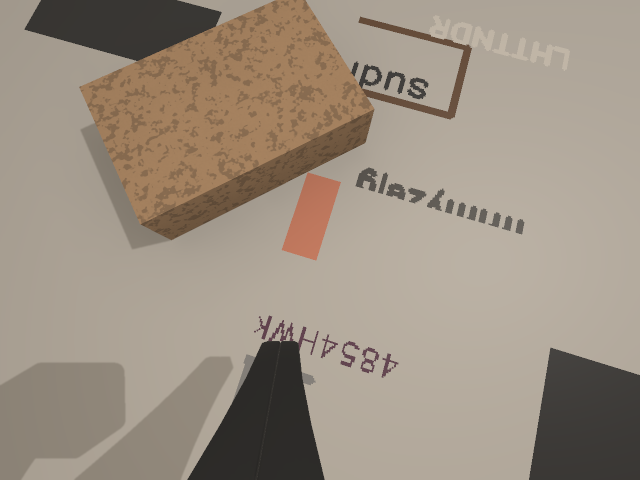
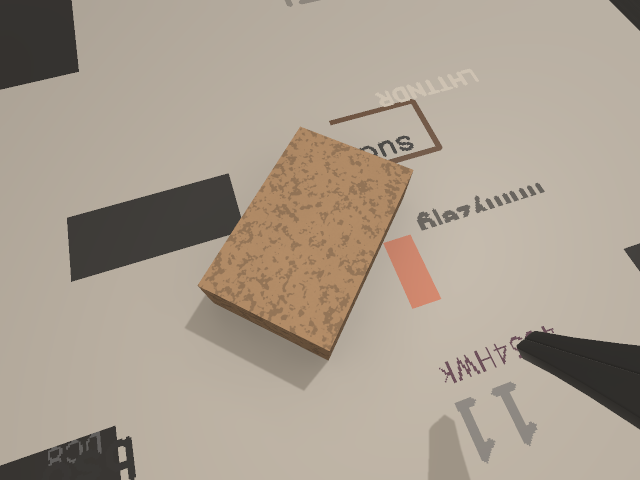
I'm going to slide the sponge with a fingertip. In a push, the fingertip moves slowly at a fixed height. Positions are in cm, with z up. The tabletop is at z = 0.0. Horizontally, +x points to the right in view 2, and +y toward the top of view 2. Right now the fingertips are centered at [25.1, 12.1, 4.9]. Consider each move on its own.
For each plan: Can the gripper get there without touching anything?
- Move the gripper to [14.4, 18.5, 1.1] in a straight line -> No
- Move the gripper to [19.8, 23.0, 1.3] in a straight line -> No
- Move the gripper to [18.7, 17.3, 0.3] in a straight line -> No
